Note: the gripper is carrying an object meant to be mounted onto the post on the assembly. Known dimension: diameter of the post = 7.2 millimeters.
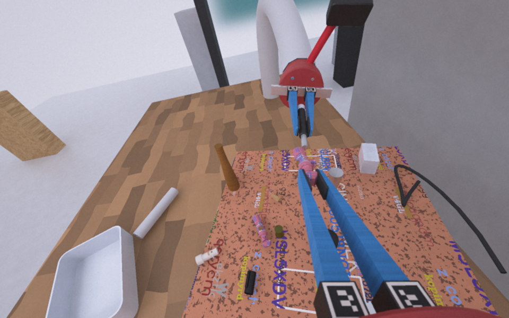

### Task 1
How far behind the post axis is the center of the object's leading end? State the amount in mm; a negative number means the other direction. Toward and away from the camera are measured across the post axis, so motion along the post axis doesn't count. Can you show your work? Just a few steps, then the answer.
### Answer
Leading end at (298, 151), post at (304, 147)
Gap along the axis ≈ 3.9 mm
Pushed straight on, it lands at (297, 149)
Its miss has a component of 1.4 px away from the viewer
Scale that way ≈ 0.62 px/mm
Offset = 1.4 / 0.62 = 2.3 mm
Answer: +2.3
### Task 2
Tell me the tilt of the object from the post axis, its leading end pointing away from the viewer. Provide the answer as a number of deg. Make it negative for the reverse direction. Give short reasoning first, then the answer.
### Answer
Leading end at (298, 151)
50 mm back along its center line: (308, 174)
If it were straight, that would be at (299, 183)
The difference has a component of 7.4 px toward the viewer
At about 0.64 px/mm, that's 7.4 / 0.64 = 11.6 mm
Its rear end leans asin(11.6 / 50) = 13° that way, so its leading end points away from the viewer
Answer: +13
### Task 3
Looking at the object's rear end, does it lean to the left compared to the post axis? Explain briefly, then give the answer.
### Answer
Leading end at (298, 151)
50 mm back along its center line: (308, 174)
If it were straight, that would be at (299, 183)
The difference has a component of 9.4 px to the right
At about 1.02 px/mm, that's 9.4 / 1.02 = 9.2 mm
Its rear end leans asin(9.2 / 50) = 11° that way, so its leading end points to the left
Answer: no
